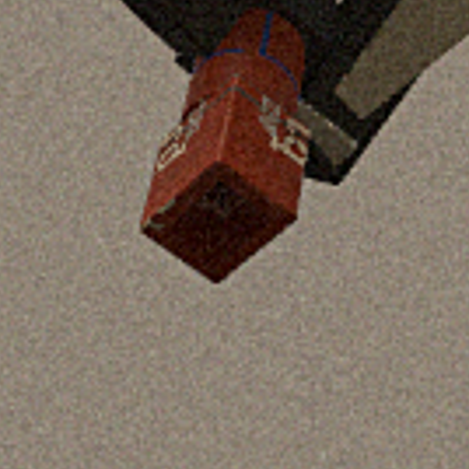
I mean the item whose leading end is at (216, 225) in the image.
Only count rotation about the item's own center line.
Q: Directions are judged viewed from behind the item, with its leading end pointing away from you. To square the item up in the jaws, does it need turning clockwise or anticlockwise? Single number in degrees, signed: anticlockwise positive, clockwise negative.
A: 11

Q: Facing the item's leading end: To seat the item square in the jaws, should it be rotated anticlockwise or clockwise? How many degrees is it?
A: 11° clockwise
